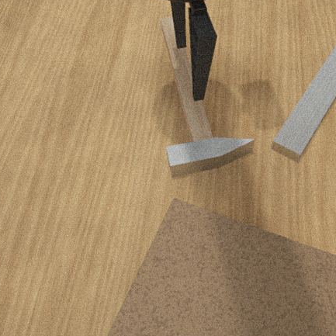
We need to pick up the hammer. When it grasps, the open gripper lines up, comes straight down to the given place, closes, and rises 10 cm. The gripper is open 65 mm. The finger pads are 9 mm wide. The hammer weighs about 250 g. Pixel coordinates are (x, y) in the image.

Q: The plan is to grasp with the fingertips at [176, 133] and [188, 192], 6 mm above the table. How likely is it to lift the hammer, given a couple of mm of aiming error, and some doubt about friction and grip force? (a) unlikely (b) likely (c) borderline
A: b
